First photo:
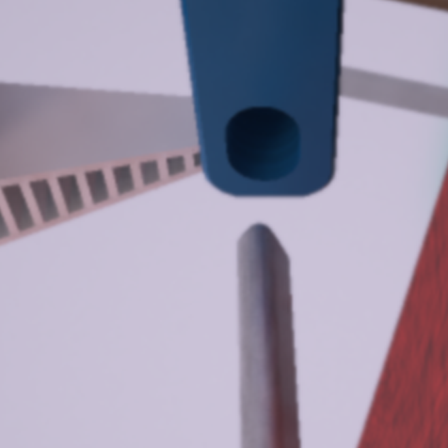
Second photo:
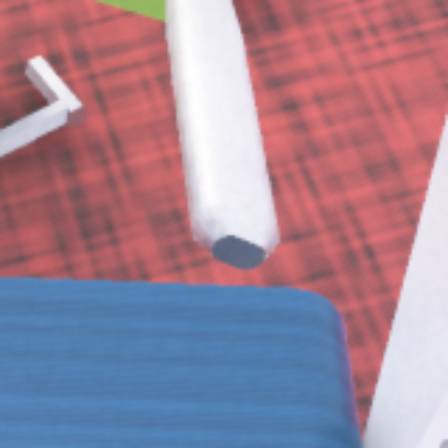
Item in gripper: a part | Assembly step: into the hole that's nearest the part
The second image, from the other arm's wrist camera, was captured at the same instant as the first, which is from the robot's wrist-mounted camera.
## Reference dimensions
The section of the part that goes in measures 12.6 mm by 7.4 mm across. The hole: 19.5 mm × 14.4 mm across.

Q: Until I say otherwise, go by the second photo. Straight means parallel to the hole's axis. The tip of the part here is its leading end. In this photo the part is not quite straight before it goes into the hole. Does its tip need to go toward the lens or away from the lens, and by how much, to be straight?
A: Away from the lens, 2°
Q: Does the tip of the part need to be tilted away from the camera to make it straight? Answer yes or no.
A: yes
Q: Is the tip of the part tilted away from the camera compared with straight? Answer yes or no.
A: no
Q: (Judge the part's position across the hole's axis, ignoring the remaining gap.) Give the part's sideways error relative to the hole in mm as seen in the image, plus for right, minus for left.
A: +4.9 mm
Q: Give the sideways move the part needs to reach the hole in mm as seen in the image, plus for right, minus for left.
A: -4.9 mm
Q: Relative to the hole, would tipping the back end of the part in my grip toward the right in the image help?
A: Yes
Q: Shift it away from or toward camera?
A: Toward
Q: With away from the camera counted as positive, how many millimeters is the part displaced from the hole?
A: 1.2 mm
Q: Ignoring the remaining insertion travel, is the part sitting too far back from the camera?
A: Yes.
